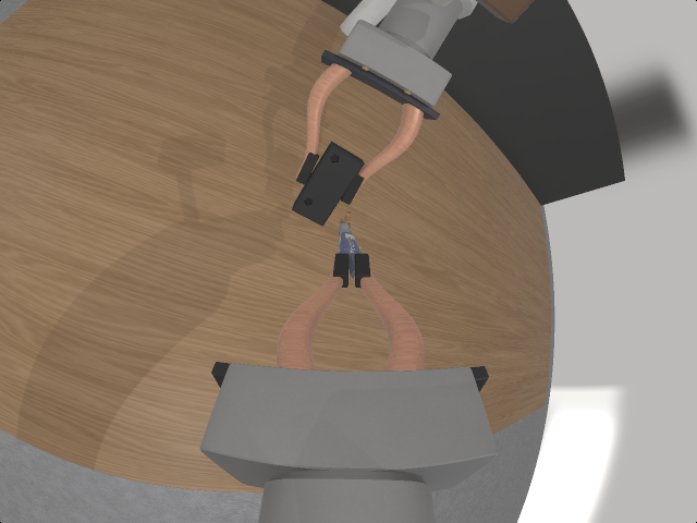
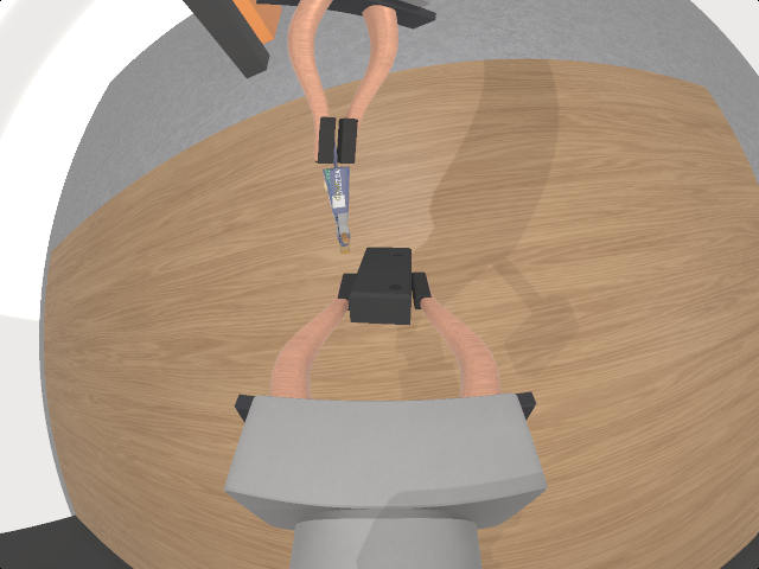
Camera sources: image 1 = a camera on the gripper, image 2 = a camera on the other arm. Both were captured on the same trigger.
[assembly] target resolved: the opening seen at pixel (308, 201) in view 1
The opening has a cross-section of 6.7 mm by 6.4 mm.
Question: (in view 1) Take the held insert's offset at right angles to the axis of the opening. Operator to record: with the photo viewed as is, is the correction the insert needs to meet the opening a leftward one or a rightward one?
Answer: Leftward
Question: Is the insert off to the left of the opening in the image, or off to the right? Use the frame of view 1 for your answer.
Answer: It's off to the right.
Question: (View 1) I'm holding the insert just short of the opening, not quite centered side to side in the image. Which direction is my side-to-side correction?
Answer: Leftward.
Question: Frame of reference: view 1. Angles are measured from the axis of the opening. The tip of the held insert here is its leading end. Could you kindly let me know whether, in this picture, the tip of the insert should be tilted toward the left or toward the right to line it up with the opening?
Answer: The tip should be tilted toward the right.
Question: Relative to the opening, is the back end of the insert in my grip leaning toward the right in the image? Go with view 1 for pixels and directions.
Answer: Yes
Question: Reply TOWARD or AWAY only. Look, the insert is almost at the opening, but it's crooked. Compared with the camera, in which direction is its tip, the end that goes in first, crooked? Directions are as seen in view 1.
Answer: TOWARD
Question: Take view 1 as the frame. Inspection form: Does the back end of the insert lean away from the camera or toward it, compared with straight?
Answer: The back end leans 2.4° away from the camera.
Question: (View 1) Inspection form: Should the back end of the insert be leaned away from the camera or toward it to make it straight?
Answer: The back end should be leaned 2.4° toward the camera.
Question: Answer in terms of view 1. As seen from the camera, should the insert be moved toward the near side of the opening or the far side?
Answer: near
